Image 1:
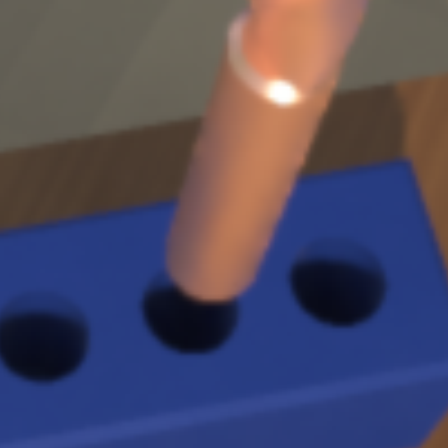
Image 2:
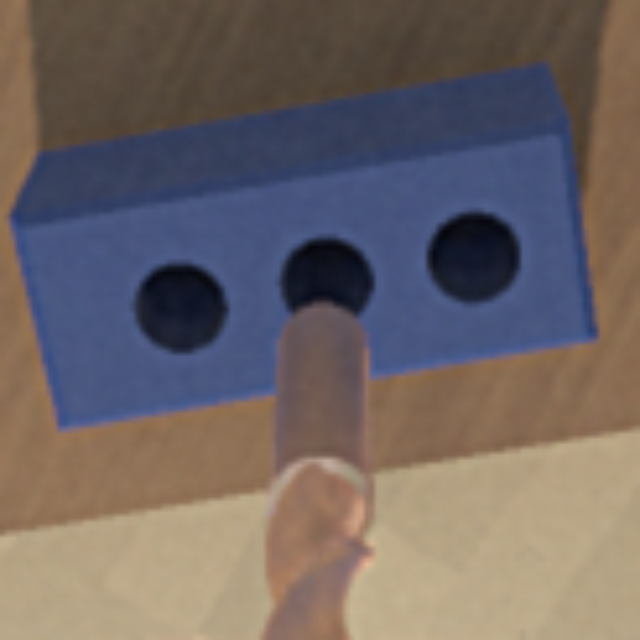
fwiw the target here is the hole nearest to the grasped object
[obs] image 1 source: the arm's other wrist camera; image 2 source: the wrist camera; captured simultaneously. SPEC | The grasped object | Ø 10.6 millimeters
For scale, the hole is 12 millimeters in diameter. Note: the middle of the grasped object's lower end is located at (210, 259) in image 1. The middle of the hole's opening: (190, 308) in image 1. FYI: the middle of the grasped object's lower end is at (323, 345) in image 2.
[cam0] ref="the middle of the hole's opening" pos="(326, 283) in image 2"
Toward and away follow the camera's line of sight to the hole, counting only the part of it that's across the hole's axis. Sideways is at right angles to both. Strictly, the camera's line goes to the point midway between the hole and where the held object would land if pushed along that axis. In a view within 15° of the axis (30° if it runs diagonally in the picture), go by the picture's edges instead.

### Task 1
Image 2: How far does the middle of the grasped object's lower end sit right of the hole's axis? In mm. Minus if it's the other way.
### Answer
0
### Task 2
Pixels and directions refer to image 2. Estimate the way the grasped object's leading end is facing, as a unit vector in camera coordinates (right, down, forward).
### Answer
[-0.01, -0.43, 0.90]
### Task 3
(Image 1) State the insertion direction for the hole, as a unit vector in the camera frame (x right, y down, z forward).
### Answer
[0.00, 0.44, 0.90]
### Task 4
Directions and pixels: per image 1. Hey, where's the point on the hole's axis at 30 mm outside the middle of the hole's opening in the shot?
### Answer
(223, 214)
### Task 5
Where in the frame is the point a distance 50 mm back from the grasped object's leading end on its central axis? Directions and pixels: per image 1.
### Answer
(281, 61)
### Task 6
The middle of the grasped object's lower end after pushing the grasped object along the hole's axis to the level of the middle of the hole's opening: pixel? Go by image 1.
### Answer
(188, 321)
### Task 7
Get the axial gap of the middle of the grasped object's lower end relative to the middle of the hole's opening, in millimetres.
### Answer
21 mm
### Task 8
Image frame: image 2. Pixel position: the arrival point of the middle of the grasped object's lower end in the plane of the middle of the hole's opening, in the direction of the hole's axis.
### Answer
(323, 295)
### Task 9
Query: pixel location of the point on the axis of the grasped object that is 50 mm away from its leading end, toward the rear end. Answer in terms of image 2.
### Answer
(321, 497)
